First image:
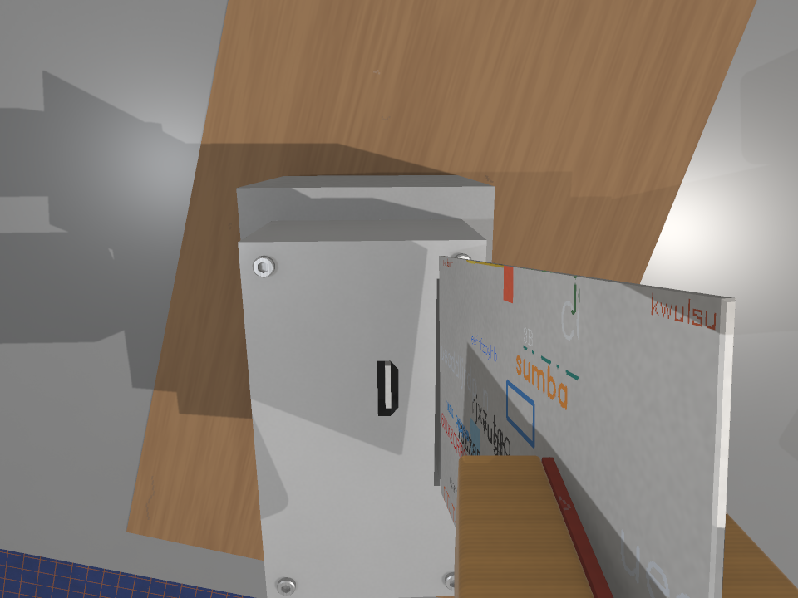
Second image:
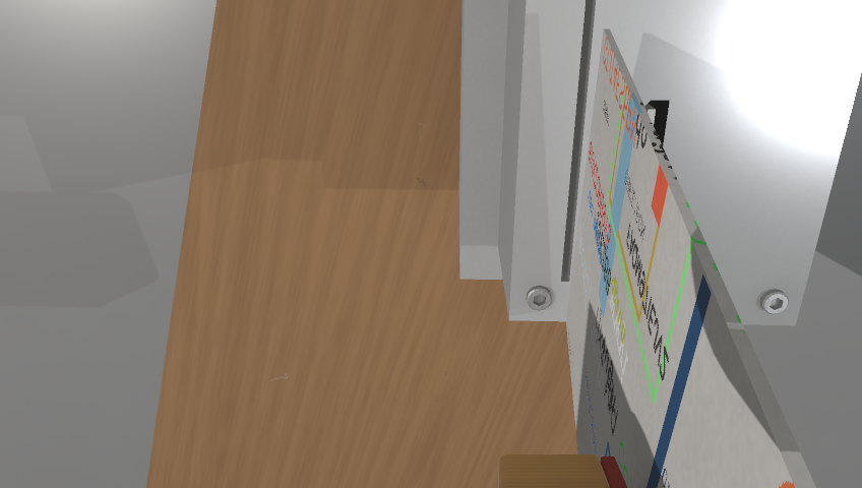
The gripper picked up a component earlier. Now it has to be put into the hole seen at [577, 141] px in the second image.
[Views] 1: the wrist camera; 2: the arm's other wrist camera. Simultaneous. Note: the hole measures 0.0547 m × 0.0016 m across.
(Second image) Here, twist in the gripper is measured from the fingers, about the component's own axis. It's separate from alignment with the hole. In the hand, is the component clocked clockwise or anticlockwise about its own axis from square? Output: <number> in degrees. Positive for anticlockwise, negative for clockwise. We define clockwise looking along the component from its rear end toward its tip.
1

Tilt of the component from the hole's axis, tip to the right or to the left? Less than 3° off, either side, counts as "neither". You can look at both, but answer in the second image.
Right

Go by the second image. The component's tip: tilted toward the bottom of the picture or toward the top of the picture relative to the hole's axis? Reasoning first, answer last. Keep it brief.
Tip at (584, 194)
50 mm back along its center line: (624, 421)
If it were straight, that would be at (679, 360)
The difference has a component of 68.2 px toward the bottom of the picture
At about 8.43 px/mm, that's 68.2 / 8.43 = 8.1 mm
Its rear end leans asin(8.1 / 50) = 9° that way, so its tip points toward the top of the picture
=> Up

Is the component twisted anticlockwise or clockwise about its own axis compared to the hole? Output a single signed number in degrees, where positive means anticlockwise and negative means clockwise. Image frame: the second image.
0

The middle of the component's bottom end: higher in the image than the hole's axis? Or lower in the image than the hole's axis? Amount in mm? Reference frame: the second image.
6.8 mm lower

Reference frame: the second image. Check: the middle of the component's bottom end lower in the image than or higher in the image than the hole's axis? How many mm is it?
6.8 mm lower
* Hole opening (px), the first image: (438, 387)
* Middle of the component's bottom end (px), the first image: (441, 376)
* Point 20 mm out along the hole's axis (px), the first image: (449, 429)
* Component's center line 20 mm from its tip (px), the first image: (462, 403)
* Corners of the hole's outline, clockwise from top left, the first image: (436, 281), (443, 281), (440, 483), (433, 483)
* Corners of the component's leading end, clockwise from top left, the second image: (602, 38), (608, 38), (571, 314), (566, 313)
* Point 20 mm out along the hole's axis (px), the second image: (601, 175)
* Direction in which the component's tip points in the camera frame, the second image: [0.12, -0.54, 0.83]
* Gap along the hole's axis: 8.4 mm
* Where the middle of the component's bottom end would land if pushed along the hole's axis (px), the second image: (576, 179)
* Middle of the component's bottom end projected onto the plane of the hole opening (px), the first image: (437, 361)

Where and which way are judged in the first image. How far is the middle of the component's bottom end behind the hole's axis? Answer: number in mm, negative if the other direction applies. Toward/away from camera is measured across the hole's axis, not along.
-6.7

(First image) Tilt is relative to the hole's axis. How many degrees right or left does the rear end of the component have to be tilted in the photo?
7° left.

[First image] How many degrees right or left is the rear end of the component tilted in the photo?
7° right.
